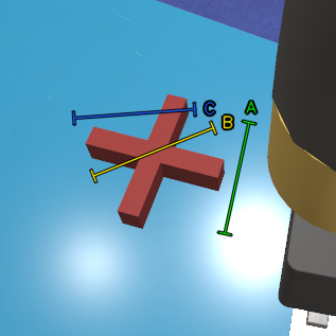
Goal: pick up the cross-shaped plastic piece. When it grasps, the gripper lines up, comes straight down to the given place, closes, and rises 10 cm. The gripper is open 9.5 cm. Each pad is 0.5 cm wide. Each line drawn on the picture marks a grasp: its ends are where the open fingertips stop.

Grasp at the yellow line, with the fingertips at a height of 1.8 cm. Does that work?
Yes.
